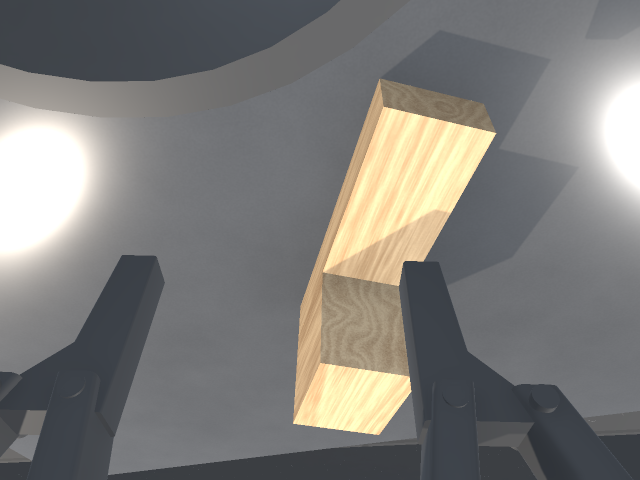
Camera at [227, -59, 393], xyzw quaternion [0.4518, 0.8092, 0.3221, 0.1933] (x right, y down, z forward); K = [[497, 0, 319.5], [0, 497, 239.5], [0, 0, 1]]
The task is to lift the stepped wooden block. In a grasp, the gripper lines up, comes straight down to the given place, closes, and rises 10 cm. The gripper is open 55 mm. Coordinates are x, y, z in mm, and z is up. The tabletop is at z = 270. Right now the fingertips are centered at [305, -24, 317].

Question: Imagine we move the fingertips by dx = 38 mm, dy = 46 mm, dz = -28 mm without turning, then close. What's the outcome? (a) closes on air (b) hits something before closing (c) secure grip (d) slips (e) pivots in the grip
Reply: c

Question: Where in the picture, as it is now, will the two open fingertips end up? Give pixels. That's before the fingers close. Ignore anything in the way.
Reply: [273, 320] and [431, 323]

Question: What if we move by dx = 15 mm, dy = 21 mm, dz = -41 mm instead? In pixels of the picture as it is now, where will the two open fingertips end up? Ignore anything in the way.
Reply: [241, 225] and [412, 229]

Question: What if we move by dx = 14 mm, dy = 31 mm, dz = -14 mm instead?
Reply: [259, 300] and [449, 304]

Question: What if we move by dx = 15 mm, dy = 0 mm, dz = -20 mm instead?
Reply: [161, 247] and [360, 251]

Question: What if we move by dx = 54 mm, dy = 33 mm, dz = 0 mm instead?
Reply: [206, 405] and [379, 409]

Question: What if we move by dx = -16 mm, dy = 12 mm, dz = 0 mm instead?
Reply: [240, 248] and [492, 254]

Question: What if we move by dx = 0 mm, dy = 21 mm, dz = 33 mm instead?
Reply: [224, 431] and [503, 438]
